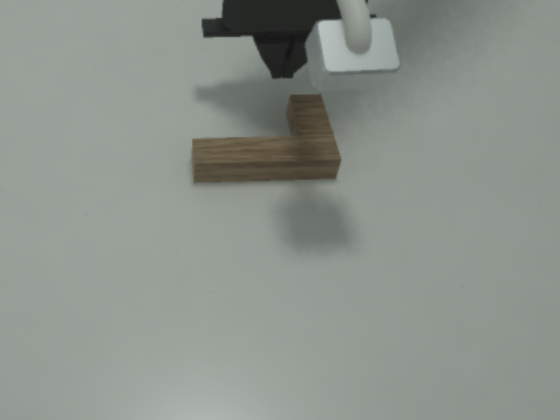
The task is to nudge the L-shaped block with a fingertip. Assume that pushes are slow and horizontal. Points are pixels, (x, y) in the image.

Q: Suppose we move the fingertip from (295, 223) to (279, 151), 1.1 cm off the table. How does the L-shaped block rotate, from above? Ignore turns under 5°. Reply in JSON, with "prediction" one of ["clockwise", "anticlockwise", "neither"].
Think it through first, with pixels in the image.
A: In the image, it goes mostly up.
The center of mass is at (277, 148).
The push's line passes through the center of mass.
Pushing up, through the center of mass, slides it with almost no turn.
Answer: {"prediction": "neither"}
